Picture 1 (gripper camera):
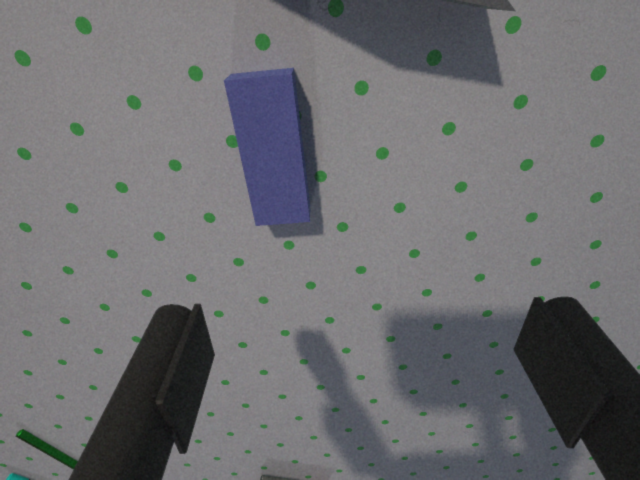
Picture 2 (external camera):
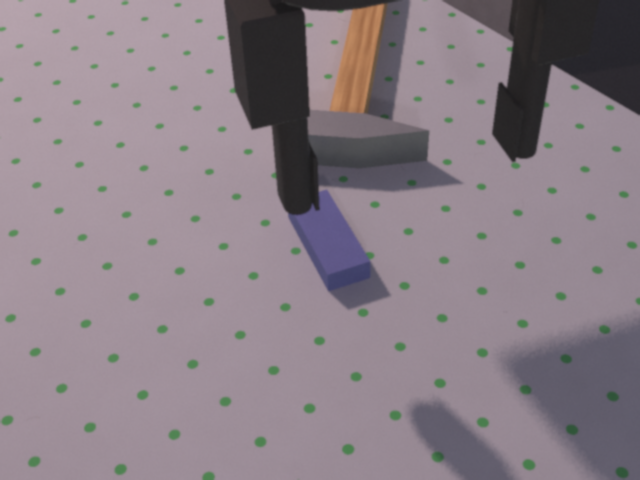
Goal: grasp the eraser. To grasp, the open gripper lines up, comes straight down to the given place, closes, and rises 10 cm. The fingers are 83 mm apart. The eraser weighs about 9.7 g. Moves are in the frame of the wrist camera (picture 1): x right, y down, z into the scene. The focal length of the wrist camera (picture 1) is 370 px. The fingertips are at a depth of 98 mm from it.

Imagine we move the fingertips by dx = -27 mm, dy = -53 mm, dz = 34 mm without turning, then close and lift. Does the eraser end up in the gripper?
Yes.

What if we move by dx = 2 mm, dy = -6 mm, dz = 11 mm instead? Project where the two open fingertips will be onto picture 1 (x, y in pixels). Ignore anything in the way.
[226, 301] and [509, 296]

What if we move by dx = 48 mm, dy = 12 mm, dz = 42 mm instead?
[368, 334] and [588, 330]
